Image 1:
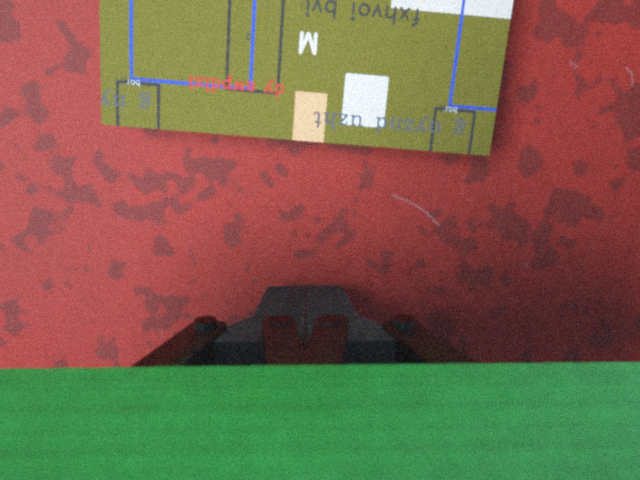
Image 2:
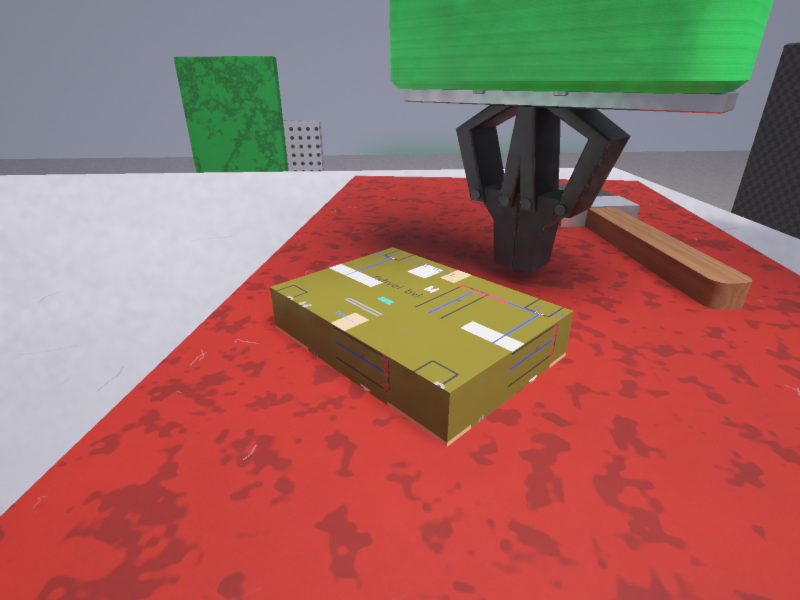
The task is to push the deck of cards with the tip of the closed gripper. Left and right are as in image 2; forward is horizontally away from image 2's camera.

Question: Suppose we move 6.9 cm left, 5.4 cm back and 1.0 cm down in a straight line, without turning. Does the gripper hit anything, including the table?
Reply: Yes
